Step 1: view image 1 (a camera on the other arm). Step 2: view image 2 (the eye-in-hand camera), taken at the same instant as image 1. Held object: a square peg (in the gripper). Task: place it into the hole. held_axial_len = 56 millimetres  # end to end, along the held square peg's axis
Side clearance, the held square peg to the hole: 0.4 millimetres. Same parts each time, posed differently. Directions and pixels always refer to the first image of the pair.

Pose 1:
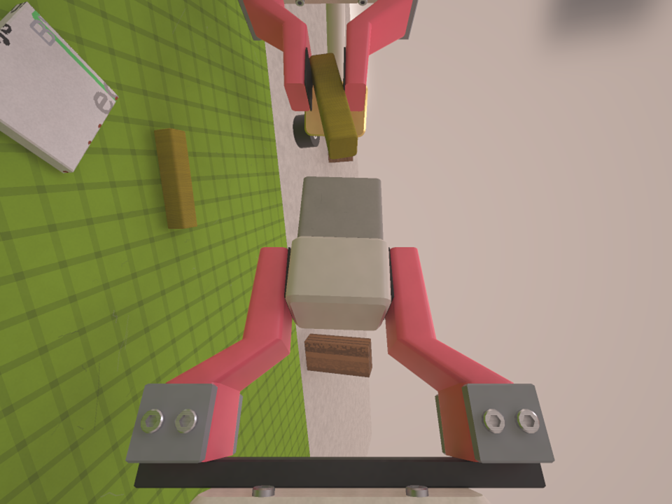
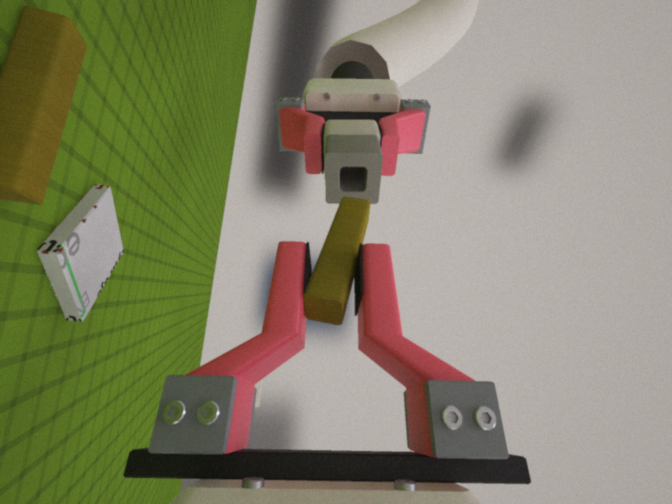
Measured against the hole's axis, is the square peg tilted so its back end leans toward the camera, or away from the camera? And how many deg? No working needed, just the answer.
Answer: Toward, 3°
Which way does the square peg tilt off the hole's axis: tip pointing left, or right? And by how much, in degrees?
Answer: Right, 12°
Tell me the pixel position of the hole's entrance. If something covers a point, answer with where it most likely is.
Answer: [341, 201]
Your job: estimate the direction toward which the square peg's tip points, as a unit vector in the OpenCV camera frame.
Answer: [0.18, 0.88, -0.43]

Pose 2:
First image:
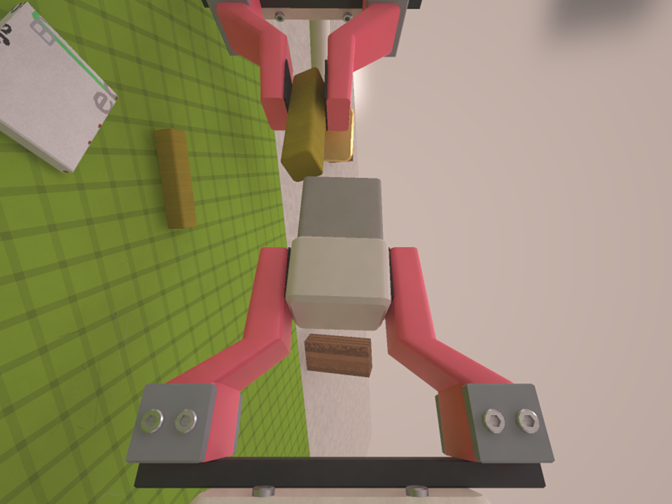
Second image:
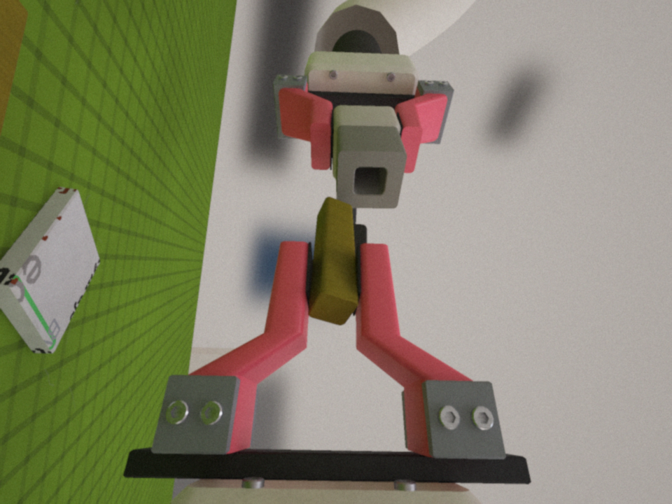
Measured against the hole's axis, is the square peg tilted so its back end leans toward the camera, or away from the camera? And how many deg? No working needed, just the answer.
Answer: Away, 5°
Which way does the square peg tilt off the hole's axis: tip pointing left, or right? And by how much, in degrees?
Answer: Right, 1°
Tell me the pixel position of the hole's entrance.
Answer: [341, 201]
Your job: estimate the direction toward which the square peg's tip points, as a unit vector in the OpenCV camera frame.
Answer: [-0.01, 0.84, -0.55]

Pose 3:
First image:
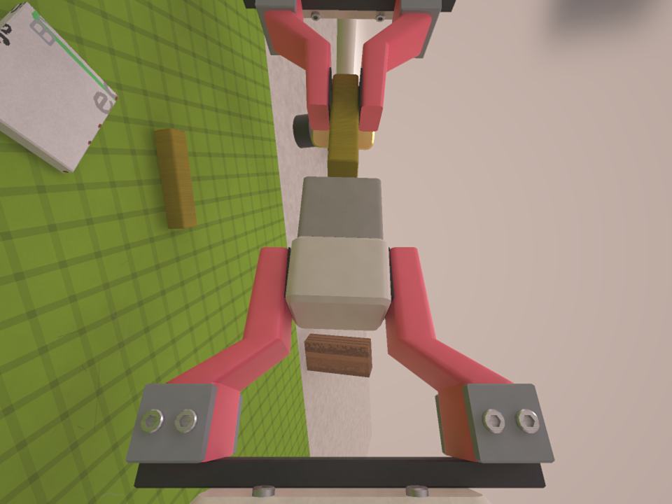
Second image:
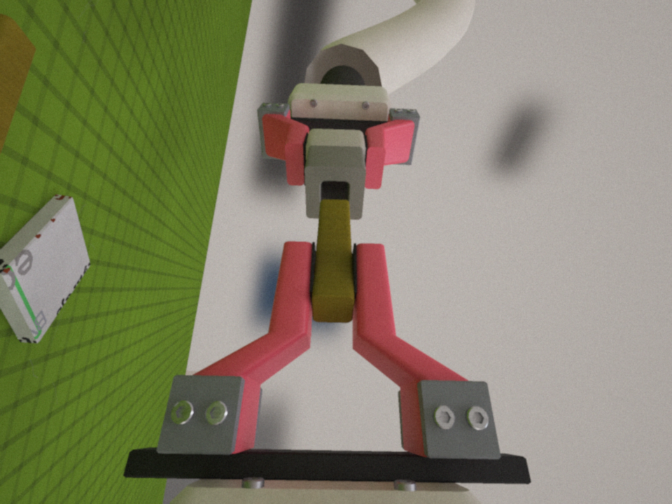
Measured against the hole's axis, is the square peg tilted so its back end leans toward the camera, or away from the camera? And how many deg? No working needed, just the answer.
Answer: 0°
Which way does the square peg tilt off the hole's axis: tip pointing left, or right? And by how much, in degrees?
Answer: 0°
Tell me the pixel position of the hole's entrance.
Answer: [341, 201]
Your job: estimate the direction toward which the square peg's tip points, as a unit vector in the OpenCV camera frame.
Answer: [-0.04, 0.88, -0.48]

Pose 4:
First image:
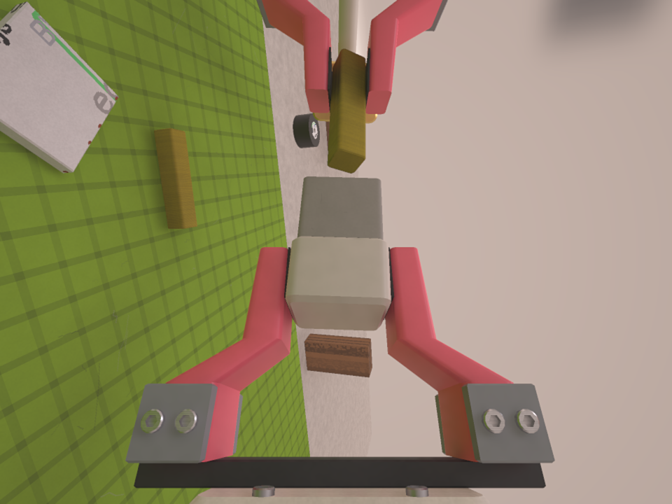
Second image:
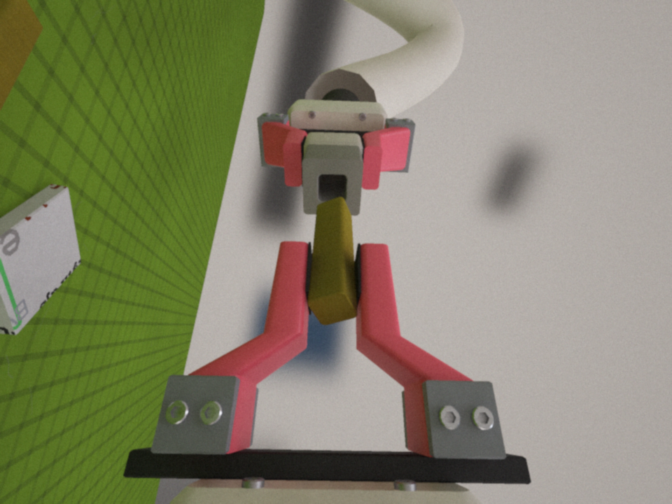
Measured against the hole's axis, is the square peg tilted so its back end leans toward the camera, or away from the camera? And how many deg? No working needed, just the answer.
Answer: Toward, 7°
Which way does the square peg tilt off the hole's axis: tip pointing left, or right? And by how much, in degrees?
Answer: 0°
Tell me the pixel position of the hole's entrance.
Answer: [341, 201]
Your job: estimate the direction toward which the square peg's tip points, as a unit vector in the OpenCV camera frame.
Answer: [-0.04, 0.93, -0.38]
